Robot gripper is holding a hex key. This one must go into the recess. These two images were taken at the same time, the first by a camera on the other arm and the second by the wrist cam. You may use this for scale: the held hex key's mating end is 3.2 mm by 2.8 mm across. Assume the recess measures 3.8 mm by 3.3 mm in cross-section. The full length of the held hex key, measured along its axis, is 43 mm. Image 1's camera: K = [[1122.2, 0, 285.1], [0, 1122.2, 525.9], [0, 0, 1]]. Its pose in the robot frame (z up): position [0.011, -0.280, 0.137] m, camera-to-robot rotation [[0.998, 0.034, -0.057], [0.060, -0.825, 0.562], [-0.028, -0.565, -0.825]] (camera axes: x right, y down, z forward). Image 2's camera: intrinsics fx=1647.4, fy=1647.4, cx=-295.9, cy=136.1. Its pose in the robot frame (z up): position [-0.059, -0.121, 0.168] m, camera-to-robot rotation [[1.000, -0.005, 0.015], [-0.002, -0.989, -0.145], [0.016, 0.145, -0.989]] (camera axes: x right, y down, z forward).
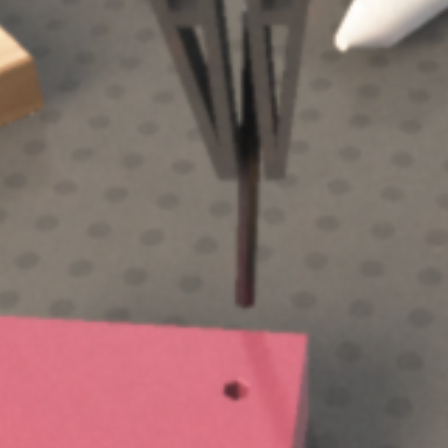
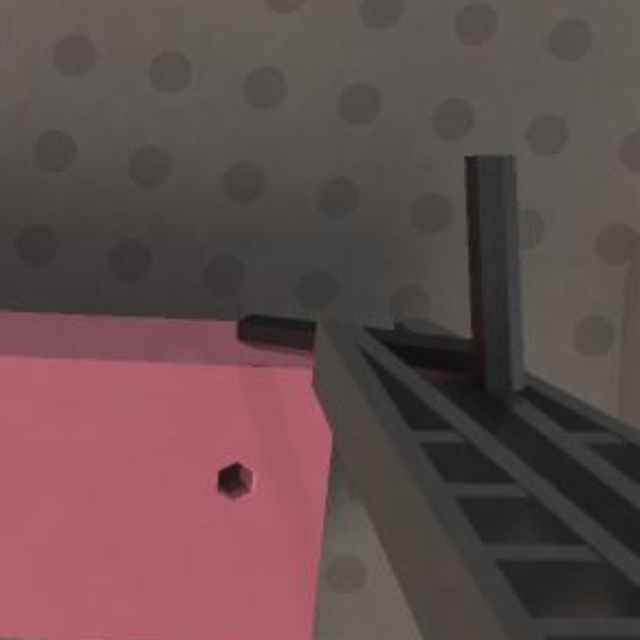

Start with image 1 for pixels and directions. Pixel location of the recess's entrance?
(236, 389)
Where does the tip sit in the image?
(245, 303)
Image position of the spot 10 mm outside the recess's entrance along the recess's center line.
(231, 339)
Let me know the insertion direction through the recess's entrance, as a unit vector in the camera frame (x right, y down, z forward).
[0.03, 0.56, 0.82]
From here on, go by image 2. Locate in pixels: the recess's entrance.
(236, 481)
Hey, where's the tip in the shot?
(250, 330)
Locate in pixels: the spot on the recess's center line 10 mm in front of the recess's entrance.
(273, 520)
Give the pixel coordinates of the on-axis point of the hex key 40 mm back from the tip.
(488, 363)
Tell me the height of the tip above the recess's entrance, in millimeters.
1.7 mm
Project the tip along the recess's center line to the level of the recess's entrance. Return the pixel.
(244, 326)
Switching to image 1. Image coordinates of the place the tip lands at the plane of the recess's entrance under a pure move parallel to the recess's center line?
(245, 311)
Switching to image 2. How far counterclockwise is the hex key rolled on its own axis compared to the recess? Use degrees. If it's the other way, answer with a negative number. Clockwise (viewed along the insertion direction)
+3
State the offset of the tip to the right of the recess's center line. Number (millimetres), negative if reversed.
0.0
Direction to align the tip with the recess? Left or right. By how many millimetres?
0.0 mm
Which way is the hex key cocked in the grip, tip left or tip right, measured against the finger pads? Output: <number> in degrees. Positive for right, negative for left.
-6
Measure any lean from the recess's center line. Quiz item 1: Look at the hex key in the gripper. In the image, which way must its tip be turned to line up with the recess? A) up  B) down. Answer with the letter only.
A
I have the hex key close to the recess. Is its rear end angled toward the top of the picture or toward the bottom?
Top
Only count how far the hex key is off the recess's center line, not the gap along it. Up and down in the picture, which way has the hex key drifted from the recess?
Up
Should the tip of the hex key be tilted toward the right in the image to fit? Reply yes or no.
yes
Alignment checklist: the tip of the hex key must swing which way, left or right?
right
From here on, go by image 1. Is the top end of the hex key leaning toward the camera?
No
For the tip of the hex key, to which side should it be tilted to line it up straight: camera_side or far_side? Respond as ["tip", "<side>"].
["tip", "far_side"]
